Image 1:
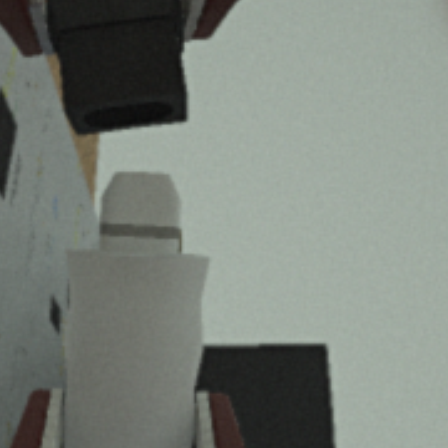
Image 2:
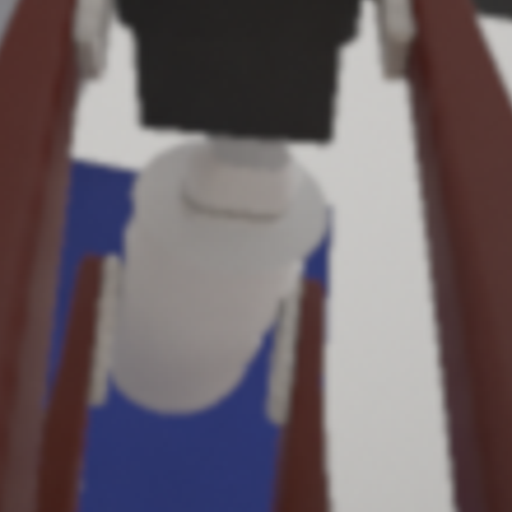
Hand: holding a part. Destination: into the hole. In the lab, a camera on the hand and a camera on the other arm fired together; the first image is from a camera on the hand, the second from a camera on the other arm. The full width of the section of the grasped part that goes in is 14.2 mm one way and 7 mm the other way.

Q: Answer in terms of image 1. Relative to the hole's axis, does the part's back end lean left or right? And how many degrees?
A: left, 10°

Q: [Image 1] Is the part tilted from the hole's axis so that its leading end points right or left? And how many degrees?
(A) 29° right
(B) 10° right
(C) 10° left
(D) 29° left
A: B

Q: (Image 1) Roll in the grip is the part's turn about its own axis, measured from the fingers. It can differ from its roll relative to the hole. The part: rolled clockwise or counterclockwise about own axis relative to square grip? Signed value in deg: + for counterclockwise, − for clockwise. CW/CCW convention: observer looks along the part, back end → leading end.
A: 0

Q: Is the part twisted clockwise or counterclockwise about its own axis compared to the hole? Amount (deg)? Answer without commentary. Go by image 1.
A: clockwise, 4°

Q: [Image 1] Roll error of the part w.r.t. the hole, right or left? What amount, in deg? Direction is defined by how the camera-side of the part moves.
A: right, 4°

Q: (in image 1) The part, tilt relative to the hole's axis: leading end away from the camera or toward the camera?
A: toward

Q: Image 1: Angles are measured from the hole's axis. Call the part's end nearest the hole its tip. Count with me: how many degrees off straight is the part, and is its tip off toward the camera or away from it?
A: 12 degrees, toward the camera.
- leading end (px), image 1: (142, 173)
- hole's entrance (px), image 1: (128, 115)
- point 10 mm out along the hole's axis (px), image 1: (134, 166)
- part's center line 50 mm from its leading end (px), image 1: (127, 439)
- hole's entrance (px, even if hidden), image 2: (241, 93)
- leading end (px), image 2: (251, 151)
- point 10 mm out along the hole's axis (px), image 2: (240, 153)
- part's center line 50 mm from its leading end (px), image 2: (196, 299)
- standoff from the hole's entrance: 11 mm
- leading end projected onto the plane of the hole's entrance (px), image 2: (253, 85)
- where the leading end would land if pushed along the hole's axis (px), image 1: (135, 117)
